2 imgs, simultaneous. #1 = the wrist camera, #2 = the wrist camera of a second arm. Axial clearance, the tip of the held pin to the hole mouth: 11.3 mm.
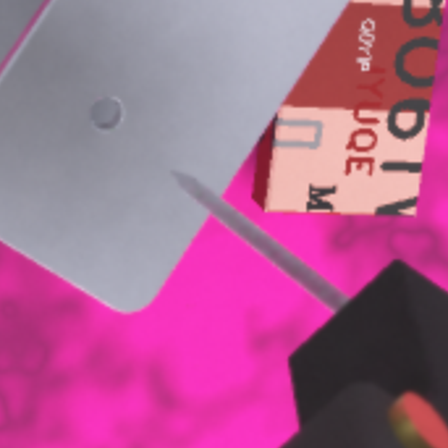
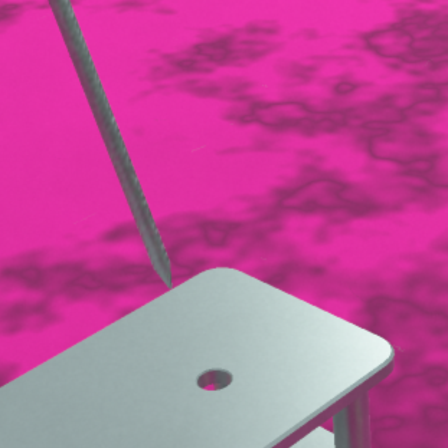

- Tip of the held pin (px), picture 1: (172, 171)
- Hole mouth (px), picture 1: (106, 114)
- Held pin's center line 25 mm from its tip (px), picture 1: (304, 275)
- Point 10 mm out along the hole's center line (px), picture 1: (130, 143)
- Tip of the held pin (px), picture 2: (170, 288)
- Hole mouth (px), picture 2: (214, 379)
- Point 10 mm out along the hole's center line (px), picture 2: (205, 313)
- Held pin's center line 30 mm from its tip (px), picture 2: (80, 56)
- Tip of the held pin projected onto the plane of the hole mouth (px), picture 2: (181, 362)
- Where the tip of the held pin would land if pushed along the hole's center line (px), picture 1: (142, 137)
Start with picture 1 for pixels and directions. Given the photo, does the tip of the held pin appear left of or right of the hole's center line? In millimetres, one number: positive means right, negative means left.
+5
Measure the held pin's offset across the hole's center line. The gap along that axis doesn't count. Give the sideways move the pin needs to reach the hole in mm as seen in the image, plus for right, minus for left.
-5 mm
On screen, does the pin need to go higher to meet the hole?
Yes
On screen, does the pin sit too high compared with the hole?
No
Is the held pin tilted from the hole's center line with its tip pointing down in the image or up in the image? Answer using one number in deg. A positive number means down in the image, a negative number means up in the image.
-4
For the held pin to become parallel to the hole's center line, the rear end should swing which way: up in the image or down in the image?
Up
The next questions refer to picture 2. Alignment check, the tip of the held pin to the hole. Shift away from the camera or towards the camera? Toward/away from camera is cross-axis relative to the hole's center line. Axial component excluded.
Towards
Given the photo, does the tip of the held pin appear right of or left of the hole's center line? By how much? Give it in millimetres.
Left, 4 mm
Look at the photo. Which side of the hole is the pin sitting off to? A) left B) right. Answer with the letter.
A
